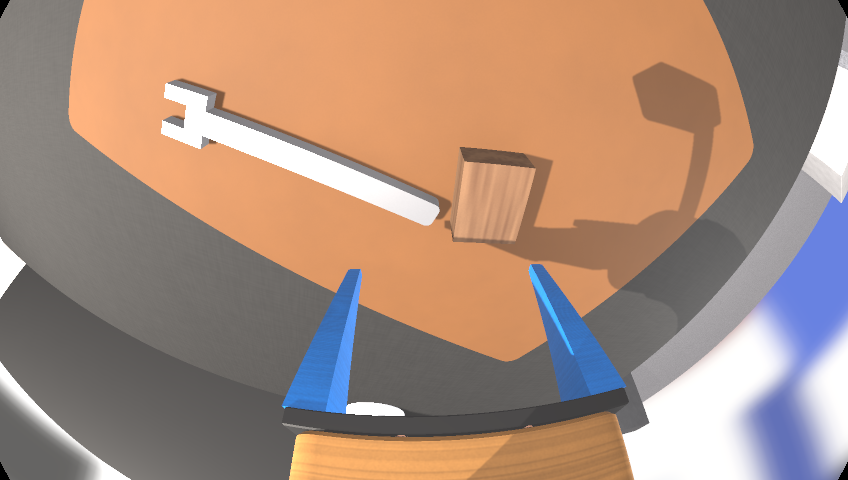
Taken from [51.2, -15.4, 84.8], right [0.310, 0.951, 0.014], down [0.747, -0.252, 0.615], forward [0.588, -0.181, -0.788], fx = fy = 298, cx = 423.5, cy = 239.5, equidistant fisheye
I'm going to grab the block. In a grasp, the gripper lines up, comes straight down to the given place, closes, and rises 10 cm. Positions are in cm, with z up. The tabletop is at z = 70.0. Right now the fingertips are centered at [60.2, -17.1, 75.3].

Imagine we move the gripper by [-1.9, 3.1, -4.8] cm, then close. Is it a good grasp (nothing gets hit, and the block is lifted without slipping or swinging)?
Yes
